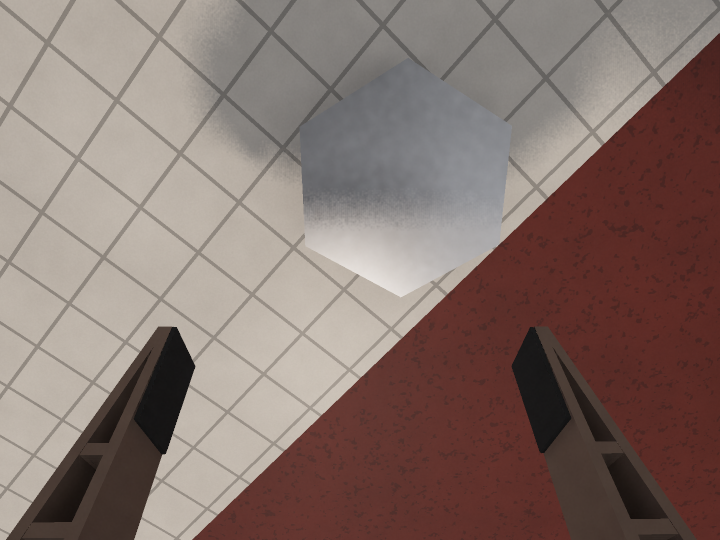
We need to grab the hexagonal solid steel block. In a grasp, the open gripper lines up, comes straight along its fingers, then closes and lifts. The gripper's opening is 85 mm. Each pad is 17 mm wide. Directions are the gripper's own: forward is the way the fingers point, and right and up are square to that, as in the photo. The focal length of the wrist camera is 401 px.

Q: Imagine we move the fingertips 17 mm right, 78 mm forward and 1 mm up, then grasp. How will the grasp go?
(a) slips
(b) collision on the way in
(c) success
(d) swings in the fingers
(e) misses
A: c

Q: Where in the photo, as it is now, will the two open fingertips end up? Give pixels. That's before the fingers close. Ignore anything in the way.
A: [289, 181] and [503, 183]

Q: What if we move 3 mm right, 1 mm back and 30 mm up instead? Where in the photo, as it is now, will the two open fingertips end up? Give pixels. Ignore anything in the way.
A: [159, 262] and [578, 264]

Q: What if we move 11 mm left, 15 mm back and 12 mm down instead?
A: [139, 425] and [479, 424]
